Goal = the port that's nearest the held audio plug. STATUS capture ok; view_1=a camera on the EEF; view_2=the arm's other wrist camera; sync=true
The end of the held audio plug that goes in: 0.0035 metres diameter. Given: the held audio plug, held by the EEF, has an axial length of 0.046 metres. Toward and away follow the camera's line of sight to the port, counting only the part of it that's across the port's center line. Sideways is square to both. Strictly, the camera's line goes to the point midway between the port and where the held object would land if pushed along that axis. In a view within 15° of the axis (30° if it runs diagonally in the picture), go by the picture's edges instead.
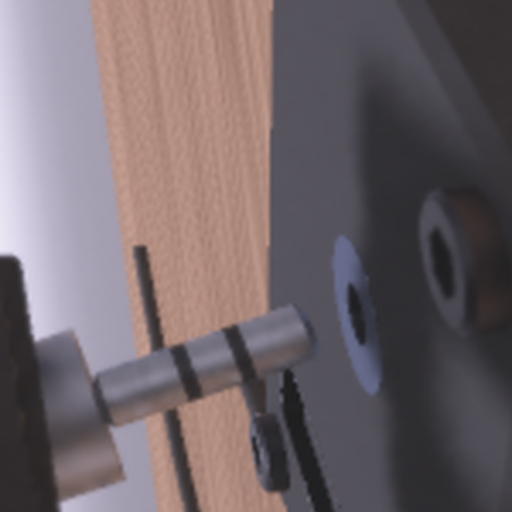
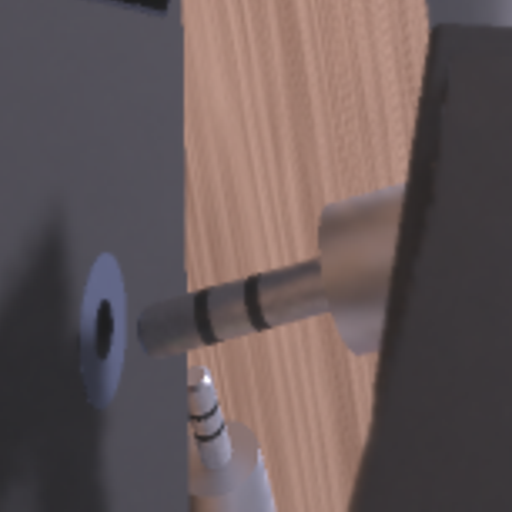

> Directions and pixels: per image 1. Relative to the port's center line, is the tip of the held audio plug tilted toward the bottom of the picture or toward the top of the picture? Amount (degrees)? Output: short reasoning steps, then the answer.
Tip at (311, 329)
10 mm back along its center line: (158, 381)
If it were straight, that would be at (150, 348)
The difference has a component of 34.5 px toward the bottom of the picture
At about 16.8 px/mm, that's 34.5 / 16.8 = 2.1 mm
Its back end leans asin(2.1 / 10) = 12° that way, so its tip points toward the top of the picture
Answer: up, 12 degrees

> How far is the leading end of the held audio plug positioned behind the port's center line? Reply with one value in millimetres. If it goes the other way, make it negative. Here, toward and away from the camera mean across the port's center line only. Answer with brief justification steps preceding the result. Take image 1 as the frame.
Image 1: tip at (311, 329), port at (356, 313)
Image 2: tip at (145, 333), port at (103, 329)
Let g be the gap along the axis, d the offset away from image 1's camera, and s the offset downward in image 1
s ≈ 0.6 mm
In image 1 it looks 2.9 mm out along the axis: 0.98 g + 0.22 d = 2.9
In image 2 it looks 0.4 mm across the axis (down is positive): -0.84 d - 0.55 s = 0.4
Solving: g = 3.2 mm, d = -0.9 mm
Answer: -0.9

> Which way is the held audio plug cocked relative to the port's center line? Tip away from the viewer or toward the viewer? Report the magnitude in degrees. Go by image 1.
toward, 5 degrees
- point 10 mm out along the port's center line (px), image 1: (197, 333)
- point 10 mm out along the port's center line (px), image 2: (251, 320)
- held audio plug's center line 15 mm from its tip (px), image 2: (359, 274)
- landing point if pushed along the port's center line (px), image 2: (98, 336)
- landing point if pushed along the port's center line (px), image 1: (361, 323)
